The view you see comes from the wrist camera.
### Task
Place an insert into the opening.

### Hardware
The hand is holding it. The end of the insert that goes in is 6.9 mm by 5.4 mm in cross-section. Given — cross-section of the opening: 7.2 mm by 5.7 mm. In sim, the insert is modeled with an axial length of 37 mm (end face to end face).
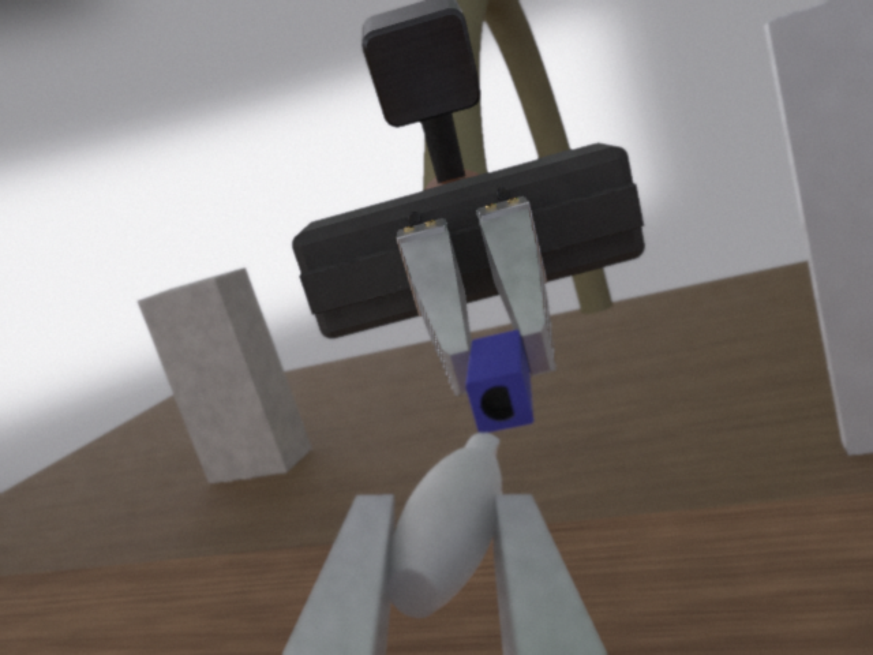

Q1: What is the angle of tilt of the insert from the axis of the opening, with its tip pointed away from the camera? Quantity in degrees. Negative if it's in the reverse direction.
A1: -3
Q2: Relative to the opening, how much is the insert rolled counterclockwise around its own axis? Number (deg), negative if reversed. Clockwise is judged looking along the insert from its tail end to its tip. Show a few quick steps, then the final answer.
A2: Across its tip, its midline runs from [471, 444] to [500, 453]
Matched to the opening, that would run from [472, 450] to [500, 448]
So it's rolled about 25° clockwise
So: -25
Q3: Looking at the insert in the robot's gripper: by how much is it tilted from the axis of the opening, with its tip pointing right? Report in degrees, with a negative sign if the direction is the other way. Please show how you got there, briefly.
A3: Tip at [486, 449]
30 mm back along its center line: [430, 558]
If it were straight, that would be at [480, 555]
The difference has a component of 50.1 px left
At about 7.2 px/mm, that's 50.1 / 7.2 = 7.0 mm
Its tail end leans asin(7.0 / 30) = 13° that way, so its tip points right
So: +13
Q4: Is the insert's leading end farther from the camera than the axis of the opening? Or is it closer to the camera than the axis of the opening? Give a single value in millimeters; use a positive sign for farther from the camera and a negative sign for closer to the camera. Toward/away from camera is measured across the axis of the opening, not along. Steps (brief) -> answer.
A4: Tip at [486, 449], opening at [499, 403]
Gap along the axis ≈ 8.8 mm
Pushed straight in, it lands at [487, 426]
Its miss has a component of 23.7 px farther from the camera
Scale that way ≈ 4.81 px/mm
Offset = 23.7 / 4.81 = 4.9 mm
So: +4.9
